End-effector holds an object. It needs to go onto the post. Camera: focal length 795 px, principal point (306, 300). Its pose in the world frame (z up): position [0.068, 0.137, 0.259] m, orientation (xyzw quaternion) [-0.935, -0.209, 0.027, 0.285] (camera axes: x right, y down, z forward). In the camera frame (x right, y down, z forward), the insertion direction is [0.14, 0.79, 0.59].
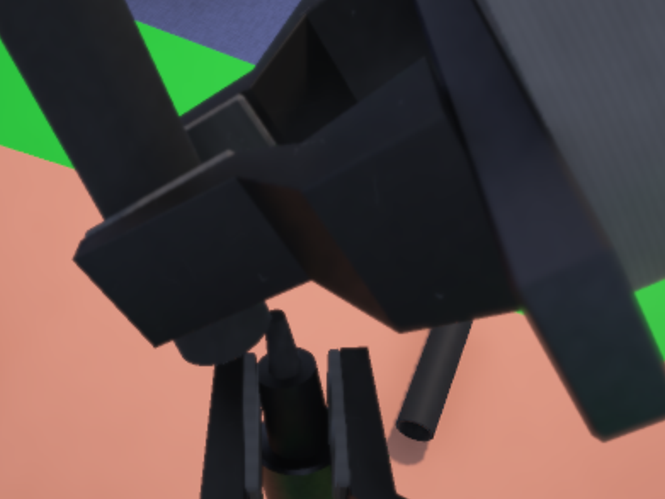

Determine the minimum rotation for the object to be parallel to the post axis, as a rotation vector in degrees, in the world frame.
[-4, 9, -4]
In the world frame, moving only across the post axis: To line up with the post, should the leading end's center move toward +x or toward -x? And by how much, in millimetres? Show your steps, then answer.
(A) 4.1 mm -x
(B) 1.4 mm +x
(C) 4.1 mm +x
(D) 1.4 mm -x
Move to the right ≈ 7.3 mm, along [0.78, 0.61, 0.13]
Move further from the camera ≈ 3.0 mm, along [-0.53, 0.76, -0.38]
x: 7.3 × 0.78 + 3.0 × -0.53 = 4.1 mm
Answer: C
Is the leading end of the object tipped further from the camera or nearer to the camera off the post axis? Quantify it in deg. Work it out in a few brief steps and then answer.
If it were straight, the object would be seen about 53° from end-on
It's seen about 56° from end-on
Its rear end leans 56 - 53 = 3° further from the camera, so its leading end points nearer to the camera
Answer: 3° nearer
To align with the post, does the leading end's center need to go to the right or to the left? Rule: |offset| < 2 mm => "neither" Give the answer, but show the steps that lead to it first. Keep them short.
Leading end at (225, 332), post at (274, 316)
Gap along the axis ≈ 1.3 mm
Pushed straight on, it lands at (227, 340)
Its miss has a component of 51.2 px to the left
Scale that way ≈ 7.04 px/mm
Offset = 51.2 / 7.04 = 7.3 mm
Answer: Right
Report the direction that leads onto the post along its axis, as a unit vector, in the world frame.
[0.33, -0.23, -0.92]
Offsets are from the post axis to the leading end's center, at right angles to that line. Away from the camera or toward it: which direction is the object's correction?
Away from the camera.
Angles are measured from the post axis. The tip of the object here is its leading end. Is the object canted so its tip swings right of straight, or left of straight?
Right
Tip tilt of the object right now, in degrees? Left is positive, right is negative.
-10°
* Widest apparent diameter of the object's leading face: 98 px
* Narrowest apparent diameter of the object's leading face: 55 px
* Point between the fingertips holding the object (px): (135, 246)
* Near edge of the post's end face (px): (276, 322)
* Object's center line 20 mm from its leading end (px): (164, 215)
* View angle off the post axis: 53°
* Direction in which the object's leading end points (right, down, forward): [0.32, 0.76, 0.57]
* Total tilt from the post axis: 11°
